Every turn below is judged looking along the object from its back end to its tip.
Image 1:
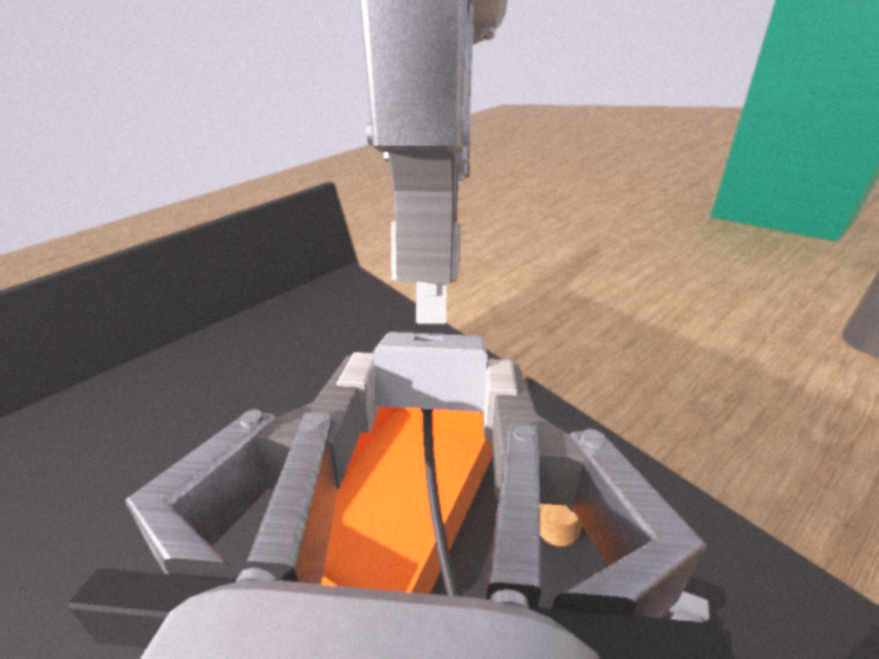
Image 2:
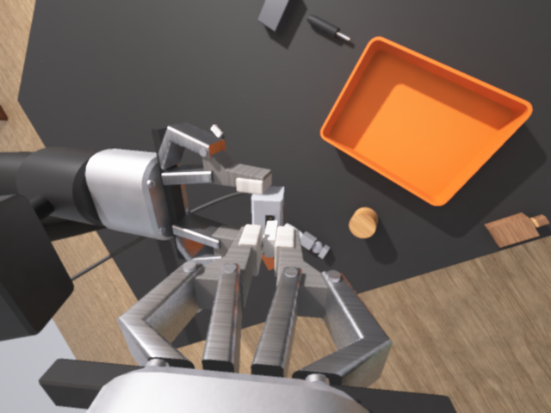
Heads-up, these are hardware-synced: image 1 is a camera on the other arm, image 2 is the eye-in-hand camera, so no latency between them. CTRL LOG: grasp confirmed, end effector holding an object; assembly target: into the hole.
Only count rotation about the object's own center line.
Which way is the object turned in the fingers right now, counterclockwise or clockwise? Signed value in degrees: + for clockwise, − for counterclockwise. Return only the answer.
-5.9
